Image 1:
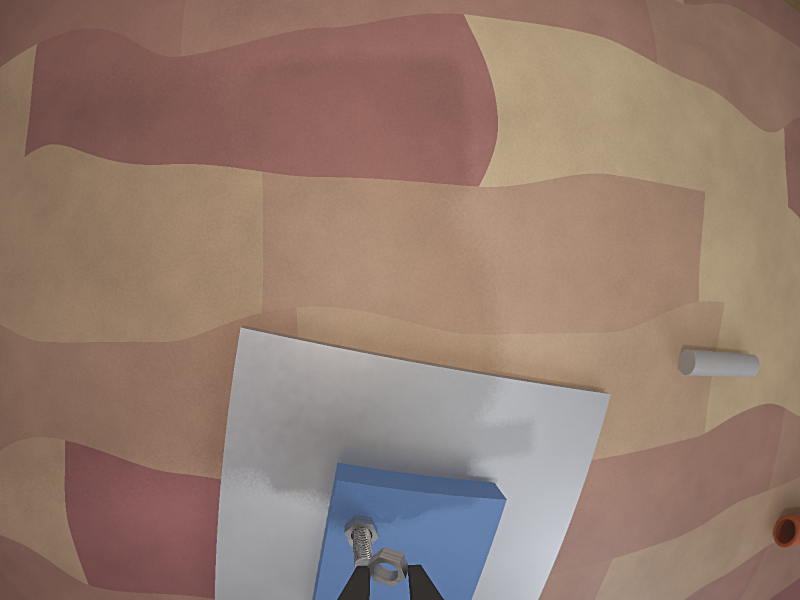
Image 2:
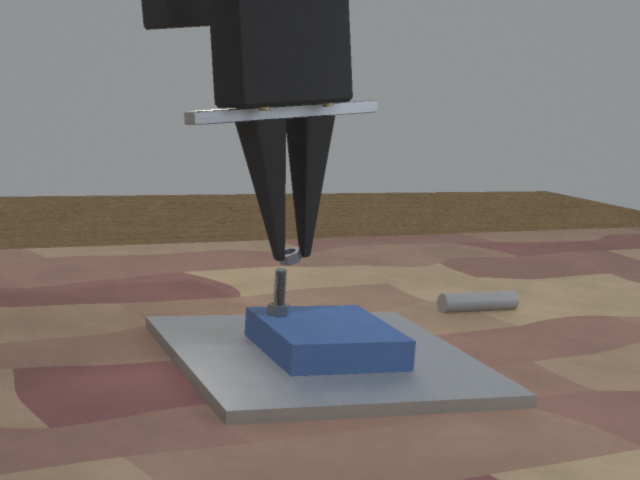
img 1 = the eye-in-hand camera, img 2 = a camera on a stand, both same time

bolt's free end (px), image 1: (364, 566)
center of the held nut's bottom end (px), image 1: (390, 561)
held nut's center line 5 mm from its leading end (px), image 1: (386, 572)
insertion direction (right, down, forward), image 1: [-0.12, -0.06, 0.99]
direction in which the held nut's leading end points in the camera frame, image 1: [0.24, -0.08, 0.97]
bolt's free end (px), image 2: (281, 269)
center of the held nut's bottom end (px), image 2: (291, 261)
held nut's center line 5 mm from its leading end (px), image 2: (288, 251)
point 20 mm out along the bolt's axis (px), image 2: (283, 227)
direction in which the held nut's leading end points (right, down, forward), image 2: [0.22, 0.90, 0.37]
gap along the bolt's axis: 3 mm
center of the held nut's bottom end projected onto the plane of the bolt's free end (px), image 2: (290, 267)
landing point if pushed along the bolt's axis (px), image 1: (389, 555)

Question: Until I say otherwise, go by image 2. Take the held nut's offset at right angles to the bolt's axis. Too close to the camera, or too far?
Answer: Too far.

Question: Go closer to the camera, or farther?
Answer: Closer.

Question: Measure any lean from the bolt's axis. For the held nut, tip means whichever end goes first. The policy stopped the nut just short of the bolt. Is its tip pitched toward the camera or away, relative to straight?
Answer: Its tip is pitched away from the camera.

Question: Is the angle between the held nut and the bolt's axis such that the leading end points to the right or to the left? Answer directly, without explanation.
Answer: right

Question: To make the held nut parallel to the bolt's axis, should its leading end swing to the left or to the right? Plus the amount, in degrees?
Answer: 17° left

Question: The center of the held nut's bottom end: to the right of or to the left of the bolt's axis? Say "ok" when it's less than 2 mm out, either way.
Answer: right

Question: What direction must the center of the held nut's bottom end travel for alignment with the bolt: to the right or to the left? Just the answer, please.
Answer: left
